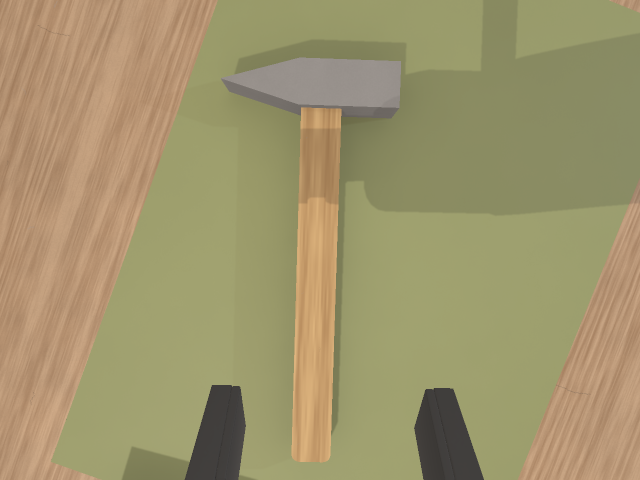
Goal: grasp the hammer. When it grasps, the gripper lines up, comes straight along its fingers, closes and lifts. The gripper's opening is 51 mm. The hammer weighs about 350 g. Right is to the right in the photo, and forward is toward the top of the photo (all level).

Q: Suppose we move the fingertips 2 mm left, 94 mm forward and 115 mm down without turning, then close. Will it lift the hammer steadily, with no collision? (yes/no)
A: yes

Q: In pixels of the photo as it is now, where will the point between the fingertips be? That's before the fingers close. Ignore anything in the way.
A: (318, 146)

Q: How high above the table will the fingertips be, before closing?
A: 10 mm
